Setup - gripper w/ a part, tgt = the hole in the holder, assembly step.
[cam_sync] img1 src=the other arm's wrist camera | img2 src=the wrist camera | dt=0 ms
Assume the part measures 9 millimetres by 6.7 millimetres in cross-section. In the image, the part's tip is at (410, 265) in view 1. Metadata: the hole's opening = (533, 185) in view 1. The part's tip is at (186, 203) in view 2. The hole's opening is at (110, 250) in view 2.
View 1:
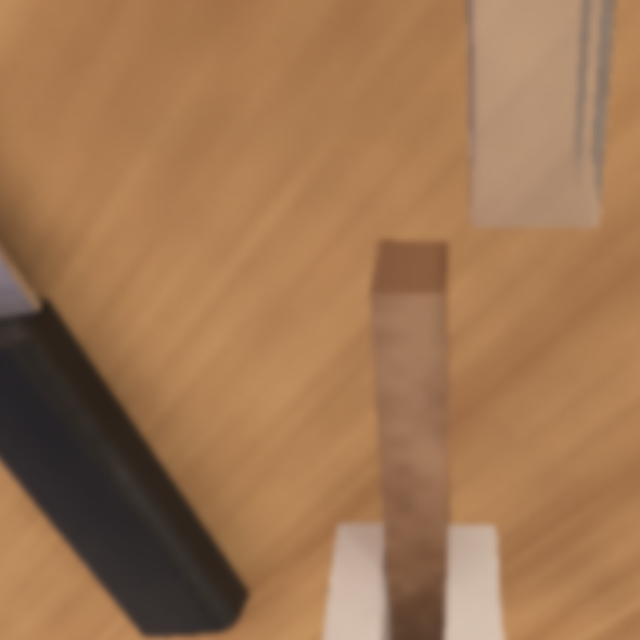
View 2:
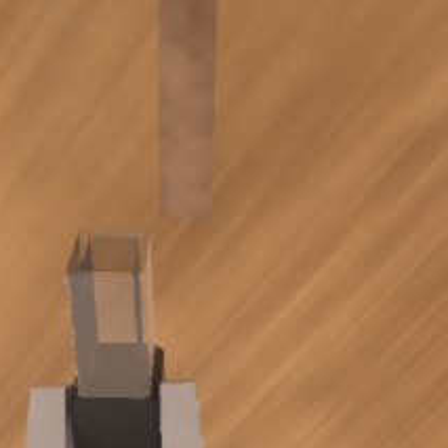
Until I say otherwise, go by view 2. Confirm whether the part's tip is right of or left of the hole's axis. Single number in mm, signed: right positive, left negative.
10.9
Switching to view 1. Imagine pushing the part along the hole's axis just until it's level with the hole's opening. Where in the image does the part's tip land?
(405, 189)
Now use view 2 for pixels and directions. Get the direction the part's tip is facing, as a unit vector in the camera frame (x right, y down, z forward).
[-0.01, 0.89, 0.45]
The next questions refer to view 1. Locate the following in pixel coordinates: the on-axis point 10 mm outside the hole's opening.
(531, 280)
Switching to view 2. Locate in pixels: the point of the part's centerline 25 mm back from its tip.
(189, 17)
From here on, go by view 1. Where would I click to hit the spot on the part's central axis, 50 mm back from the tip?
(420, 611)
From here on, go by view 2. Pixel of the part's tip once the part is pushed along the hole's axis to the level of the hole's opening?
(186, 253)
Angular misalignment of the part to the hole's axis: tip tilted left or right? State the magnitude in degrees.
Left, 1°
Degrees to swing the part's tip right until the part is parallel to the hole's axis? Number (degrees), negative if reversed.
1
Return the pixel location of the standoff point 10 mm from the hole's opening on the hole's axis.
(105, 186)
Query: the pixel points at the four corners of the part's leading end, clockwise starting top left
(164, 188), (211, 189), (210, 219), (159, 218)
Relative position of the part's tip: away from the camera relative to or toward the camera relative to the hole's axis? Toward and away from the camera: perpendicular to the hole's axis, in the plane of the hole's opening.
Toward
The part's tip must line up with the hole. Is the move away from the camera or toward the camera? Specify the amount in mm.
Away, 1.8 mm
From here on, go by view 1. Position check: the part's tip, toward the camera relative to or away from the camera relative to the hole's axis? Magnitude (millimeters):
Toward, 0.5 mm
